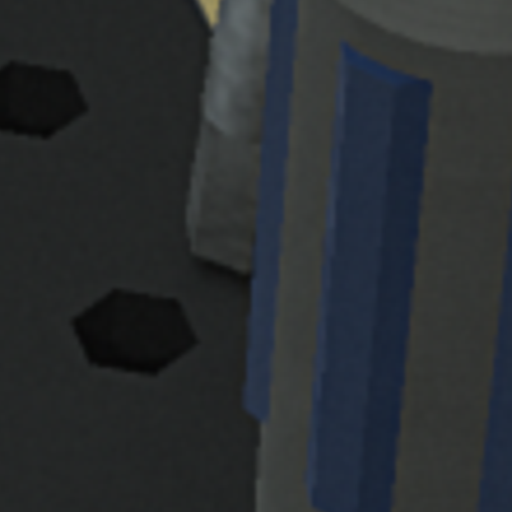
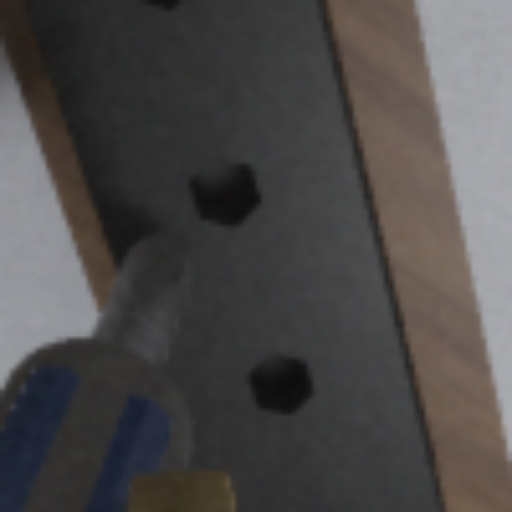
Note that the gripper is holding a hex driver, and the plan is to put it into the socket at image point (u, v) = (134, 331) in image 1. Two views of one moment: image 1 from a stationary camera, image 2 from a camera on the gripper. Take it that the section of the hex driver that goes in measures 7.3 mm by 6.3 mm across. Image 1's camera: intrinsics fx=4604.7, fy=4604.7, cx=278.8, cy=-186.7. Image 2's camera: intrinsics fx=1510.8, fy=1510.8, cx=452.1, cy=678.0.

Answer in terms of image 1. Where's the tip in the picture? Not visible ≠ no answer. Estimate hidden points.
[238, 241]
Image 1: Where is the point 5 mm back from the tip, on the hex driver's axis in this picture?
[250, 175]
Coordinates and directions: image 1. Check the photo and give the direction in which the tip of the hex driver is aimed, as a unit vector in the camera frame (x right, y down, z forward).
[-0.15, 0.84, 0.53]
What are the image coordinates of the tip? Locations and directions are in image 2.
[163, 261]
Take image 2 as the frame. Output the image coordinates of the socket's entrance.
[225, 192]
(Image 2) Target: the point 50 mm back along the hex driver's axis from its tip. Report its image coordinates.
[65, 504]
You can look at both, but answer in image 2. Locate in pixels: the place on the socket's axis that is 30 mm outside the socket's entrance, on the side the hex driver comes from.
[215, 289]
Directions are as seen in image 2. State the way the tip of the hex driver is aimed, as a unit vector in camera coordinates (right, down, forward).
[0.01, -0.61, 0.79]
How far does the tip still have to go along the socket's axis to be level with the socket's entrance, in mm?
1 mm
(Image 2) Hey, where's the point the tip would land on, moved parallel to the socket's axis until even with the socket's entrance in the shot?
[164, 260]
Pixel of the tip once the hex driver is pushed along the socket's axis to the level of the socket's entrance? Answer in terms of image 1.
[238, 247]
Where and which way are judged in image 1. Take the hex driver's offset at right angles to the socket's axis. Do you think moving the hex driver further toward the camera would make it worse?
No
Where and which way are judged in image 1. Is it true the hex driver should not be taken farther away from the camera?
Yes
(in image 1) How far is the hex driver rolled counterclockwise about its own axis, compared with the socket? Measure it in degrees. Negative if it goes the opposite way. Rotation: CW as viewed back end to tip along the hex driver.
-12
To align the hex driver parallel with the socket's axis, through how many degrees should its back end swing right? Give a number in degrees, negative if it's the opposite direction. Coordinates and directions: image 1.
-5
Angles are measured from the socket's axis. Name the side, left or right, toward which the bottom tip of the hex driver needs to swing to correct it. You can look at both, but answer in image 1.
right
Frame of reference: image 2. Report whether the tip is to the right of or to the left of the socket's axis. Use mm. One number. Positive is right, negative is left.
-5
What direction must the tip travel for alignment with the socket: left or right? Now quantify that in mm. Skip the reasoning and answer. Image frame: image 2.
right, 5 mm
